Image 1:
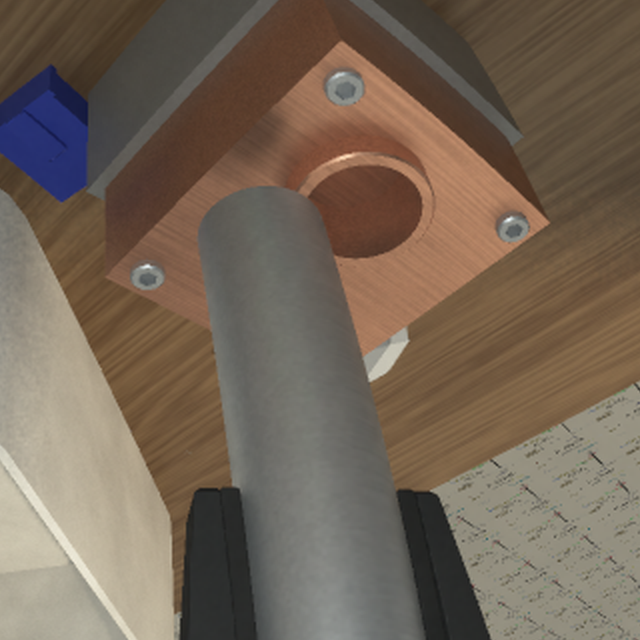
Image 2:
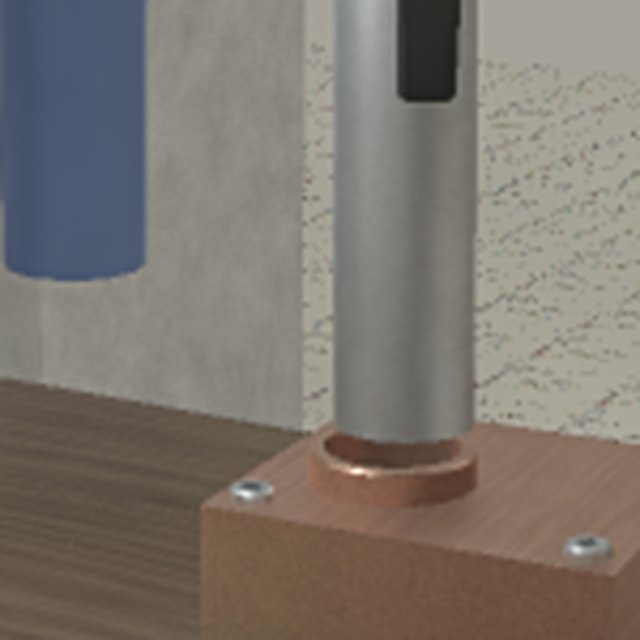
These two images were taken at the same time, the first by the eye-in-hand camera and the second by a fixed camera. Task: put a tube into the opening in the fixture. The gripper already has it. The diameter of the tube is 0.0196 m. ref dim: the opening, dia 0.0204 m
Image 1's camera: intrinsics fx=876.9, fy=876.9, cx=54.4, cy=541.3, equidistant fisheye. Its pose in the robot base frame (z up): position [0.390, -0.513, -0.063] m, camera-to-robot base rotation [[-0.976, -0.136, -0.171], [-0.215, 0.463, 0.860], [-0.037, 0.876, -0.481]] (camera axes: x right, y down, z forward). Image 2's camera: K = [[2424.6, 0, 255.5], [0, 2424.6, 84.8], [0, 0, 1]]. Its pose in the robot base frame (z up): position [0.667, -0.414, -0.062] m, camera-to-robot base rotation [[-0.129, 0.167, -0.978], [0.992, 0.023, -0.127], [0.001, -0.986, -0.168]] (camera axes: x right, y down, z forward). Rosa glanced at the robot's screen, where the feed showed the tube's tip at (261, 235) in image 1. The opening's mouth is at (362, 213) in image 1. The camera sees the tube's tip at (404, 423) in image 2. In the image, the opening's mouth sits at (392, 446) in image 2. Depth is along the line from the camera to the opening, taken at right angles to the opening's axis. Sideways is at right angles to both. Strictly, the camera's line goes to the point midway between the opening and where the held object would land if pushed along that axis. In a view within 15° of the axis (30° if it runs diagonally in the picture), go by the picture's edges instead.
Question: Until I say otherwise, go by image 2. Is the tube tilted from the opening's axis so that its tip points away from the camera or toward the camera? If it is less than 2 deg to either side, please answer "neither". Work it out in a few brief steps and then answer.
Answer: If it were straight, the tube would be seen about 72° from end-on
It's seen about 75° from end-on
Its tail end leans 75 - 72 = 3° away from the camera, so its tip points toward the camera
So: toward
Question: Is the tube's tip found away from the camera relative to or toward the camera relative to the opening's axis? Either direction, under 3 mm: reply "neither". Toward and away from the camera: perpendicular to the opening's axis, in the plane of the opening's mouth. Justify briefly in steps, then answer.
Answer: Image 2: tip at (404, 423), opening at (392, 446)
Image 1: tip at (261, 235), opening at (362, 213)
Let g be the gap along the axis, d the offset away from image 2's camera, and s the offset to the right in image 2
s ≈ 1.6 mm
In image 2 it looks 3.2 mm out along the axis: 0.95 g + 0.31 d = 3.2
In image 1 it looks -15.9 mm across the axis (right is positive): 0.81 d - 0.59 s = -15.9
Solving: g = 9.4 mm, d = -18.5 mm
So: toward
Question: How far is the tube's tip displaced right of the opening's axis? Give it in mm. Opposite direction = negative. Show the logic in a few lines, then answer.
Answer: Tip at (404, 423), opening at (392, 446)
Gap along the axis ≈ 9.4 mm
Pushed straight in, it lands at (403, 488)
Its miss has a component of 11.2 px right
Scale that way ≈ 7.02 px/mm
Offset = 11.2 / 7.02 = 1.6 mm
So: 1.6
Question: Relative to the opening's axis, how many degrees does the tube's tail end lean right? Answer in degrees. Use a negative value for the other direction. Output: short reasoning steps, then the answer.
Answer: Tip at (404, 423)
30 mm back along its center line: (405, 209)
If it were straight, that would be at (406, 211)
The difference has a component of 1.9 px left
At about 7.35 px/mm, that's 1.9 / 7.35 = 0.3 mm
Its tail end leans asin(0.3 / 30) = 1° that way, so its tip points right
So: -1
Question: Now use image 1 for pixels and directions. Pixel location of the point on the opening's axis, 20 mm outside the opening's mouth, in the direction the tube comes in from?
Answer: (387, 300)
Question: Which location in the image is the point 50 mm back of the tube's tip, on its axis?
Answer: (318, 521)
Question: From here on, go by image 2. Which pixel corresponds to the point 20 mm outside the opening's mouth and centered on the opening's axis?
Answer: (394, 313)
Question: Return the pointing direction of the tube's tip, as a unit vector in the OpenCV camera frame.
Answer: [0.00, 0.99, 0.13]
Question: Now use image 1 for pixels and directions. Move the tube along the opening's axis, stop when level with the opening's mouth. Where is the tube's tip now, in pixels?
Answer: (254, 197)
